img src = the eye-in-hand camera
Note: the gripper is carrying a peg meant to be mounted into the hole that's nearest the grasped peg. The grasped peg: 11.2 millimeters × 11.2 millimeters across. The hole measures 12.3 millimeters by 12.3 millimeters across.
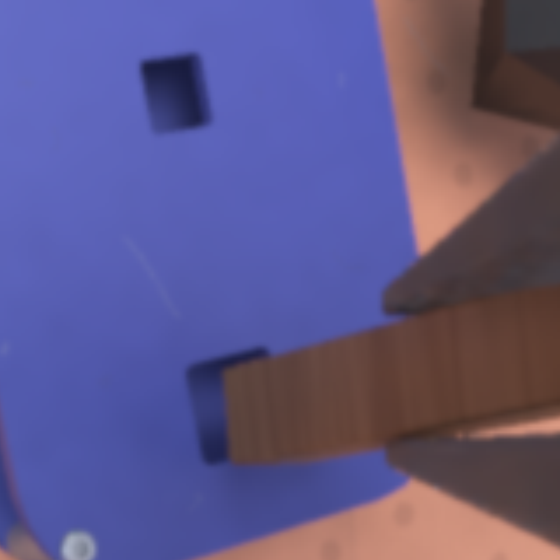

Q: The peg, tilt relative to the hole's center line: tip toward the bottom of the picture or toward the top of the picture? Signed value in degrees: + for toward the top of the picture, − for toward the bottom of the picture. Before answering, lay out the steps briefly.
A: Tip at [263, 417]
30 mm back along its center line: [449, 374]
If it were straight, that would be at [443, 415]
The difference has a component of 40.5 px toward the top of the picture
At about 10.21 px/mm, that's 40.5 / 10.21 = 4.0 mm
Its rear end leans asin(4.0 / 30) = 8° that way, so its tip points toward the bottom of the picture
Answer: -8

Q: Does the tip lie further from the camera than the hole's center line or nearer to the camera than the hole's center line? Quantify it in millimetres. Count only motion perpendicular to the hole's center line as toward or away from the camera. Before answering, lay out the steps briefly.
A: Tip at [263, 417], hole at [236, 405]
Gap along the axis ≈ 4.9 mm
Pushed straight in, it lands at [239, 417]
Its miss has a component of 3.2 px further from the camera
Scale that way ≈ 7.02 px/mm
Offset = 3.2 / 7.02 = 0.5 mm
Answer: further, 0.5 mm

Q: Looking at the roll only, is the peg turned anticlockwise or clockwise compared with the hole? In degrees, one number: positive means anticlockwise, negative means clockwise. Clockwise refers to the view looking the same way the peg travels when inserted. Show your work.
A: Across its tip, its midline runs from [260, 373] to [267, 461]
Matched to the hole, that would run from [252, 374] to [275, 460]
So it's rolled about 12° clockwise
Answer: -12

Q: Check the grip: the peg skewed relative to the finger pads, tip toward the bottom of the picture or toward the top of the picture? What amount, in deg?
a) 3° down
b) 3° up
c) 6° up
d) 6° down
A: d

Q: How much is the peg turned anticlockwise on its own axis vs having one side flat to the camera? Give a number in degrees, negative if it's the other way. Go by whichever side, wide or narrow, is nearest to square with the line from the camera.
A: -10

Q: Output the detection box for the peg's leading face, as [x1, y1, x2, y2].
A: [223, 372, 303, 462]

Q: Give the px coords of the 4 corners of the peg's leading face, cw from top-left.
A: [223, 372], [295, 373], [303, 460], [231, 462]

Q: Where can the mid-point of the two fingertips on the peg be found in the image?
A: [399, 378]

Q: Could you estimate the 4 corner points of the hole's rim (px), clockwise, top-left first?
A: [183, 365], [268, 344], [287, 444], [203, 468]

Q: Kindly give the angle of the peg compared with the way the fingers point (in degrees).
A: 17°

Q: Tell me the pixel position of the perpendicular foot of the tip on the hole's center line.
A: [260, 405]
